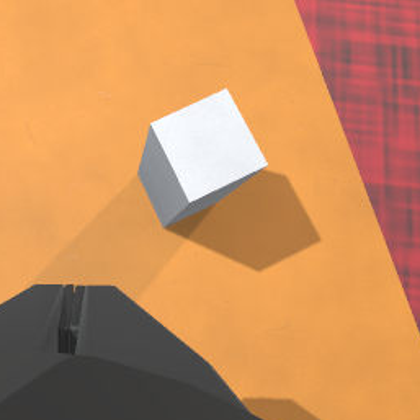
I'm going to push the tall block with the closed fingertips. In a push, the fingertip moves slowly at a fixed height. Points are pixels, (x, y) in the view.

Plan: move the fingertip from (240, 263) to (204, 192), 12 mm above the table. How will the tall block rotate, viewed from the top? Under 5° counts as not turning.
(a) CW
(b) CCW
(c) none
b

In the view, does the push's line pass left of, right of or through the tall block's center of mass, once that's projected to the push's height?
Right of it

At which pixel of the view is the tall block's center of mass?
(189, 170)
